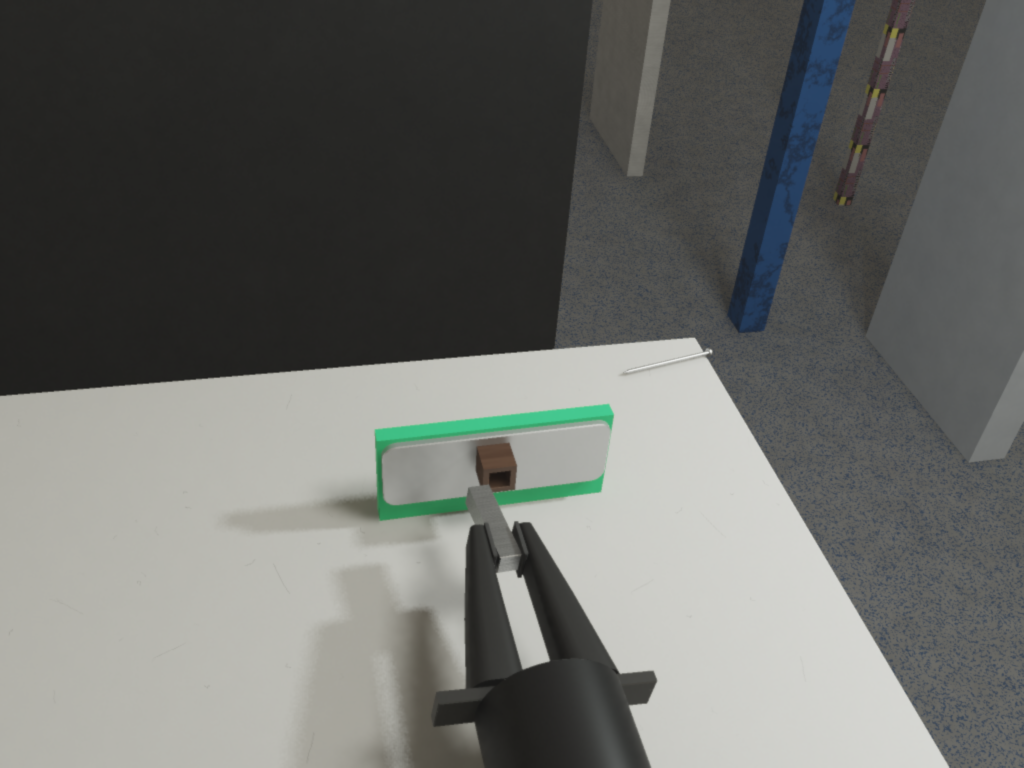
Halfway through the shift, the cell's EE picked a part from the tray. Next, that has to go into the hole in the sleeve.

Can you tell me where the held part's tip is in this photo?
(476,493)
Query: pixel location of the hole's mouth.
(499,479)
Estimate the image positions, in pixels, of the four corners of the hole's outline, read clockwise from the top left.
(489,473), (510,470), (509,486), (488,488)
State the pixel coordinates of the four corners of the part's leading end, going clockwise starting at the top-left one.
(468,487), (487,484), (484,499), (465,501)
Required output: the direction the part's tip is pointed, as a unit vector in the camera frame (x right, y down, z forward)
[-0.34, -0.61, 0.72]
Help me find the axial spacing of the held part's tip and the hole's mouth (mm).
11.7
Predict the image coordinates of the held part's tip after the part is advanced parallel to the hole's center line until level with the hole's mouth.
(472,476)
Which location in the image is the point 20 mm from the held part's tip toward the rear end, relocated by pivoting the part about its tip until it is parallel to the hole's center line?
(485,522)
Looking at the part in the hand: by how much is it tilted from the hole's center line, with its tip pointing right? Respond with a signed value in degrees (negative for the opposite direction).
-6.6
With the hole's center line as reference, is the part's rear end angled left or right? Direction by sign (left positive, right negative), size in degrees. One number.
-6.6
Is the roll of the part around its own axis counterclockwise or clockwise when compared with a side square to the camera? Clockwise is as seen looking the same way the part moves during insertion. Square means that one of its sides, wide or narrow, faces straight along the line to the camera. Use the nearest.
clockwise
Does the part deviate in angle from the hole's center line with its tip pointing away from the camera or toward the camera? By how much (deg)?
1.4° toward
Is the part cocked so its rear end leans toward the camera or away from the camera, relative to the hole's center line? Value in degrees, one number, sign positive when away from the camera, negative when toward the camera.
+1.4
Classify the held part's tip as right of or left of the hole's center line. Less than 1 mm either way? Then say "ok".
left
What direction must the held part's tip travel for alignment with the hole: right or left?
right
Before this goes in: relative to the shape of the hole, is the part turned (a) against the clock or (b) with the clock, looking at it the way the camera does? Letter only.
b
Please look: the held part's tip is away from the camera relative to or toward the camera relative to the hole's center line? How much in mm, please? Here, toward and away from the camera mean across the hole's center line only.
8.1 mm toward
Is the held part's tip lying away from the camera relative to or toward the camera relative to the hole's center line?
toward
